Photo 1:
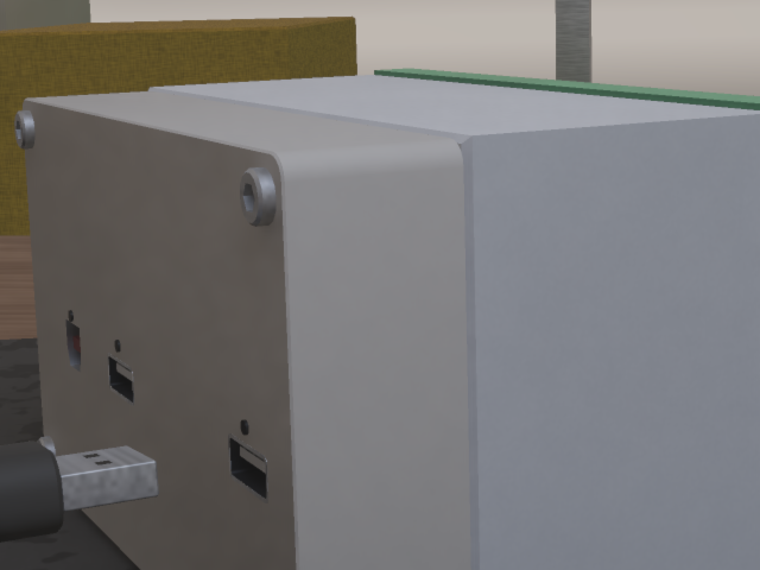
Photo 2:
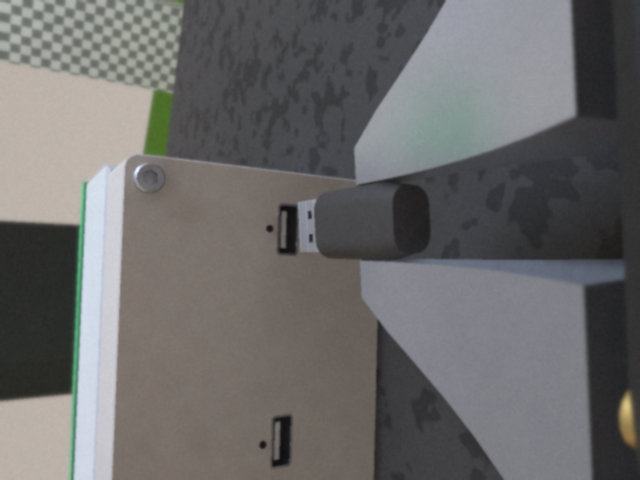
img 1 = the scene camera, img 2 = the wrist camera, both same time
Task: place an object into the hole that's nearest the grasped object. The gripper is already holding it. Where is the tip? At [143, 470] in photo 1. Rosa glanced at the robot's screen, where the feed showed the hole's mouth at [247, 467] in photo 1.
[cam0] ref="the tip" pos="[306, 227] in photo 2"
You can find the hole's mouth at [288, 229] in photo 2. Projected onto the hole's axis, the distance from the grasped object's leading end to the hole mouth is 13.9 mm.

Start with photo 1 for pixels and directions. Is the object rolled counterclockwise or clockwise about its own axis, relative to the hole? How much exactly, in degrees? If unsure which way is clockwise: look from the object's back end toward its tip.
counterclockwise, 5 degrees
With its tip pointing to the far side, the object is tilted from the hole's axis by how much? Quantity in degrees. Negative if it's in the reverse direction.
0
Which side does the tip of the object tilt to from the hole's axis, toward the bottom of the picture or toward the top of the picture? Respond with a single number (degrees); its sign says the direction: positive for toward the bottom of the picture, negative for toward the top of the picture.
0
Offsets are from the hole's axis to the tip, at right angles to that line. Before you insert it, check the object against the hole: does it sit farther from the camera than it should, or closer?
Closer
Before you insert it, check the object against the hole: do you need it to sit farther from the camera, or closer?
Farther
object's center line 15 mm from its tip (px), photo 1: [23, 489]
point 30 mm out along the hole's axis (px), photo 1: [15, 505]
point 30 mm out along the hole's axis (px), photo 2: [351, 225]
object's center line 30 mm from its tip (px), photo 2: [383, 221]
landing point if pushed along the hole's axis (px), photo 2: [281, 228]
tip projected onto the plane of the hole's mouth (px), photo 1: [247, 453]
